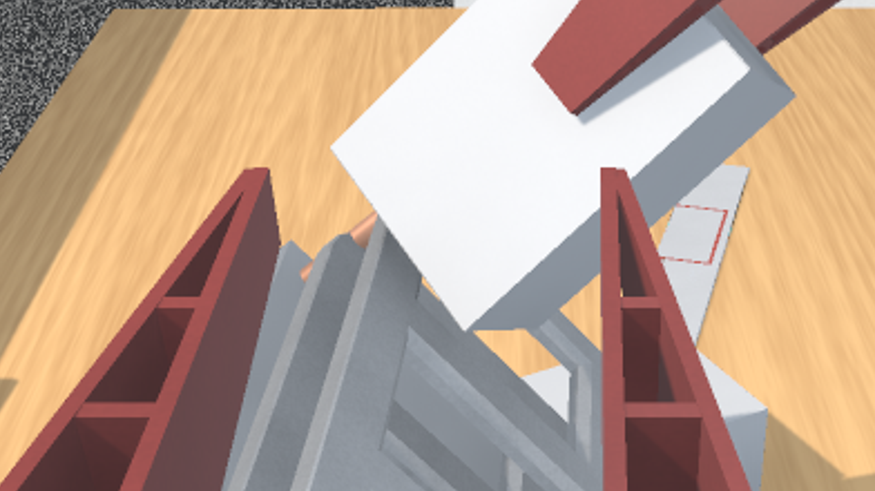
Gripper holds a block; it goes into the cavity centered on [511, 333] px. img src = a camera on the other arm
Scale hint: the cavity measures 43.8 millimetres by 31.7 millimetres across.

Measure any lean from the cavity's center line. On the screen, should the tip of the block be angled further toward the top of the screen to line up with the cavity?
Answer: Yes

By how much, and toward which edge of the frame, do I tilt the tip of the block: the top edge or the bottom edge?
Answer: 5° toward the top edge

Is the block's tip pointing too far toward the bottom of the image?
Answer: Yes

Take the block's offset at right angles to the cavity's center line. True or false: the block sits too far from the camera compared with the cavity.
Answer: False

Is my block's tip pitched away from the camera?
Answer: No.

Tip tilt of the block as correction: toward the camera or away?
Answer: As correction, the tip should be tilted 4° away from the camera.

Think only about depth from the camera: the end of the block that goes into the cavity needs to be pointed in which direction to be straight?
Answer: Away from the camera

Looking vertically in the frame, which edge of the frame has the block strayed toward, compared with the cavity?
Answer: The top edge

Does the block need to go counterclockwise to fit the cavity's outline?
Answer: Yes

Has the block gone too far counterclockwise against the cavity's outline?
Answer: No
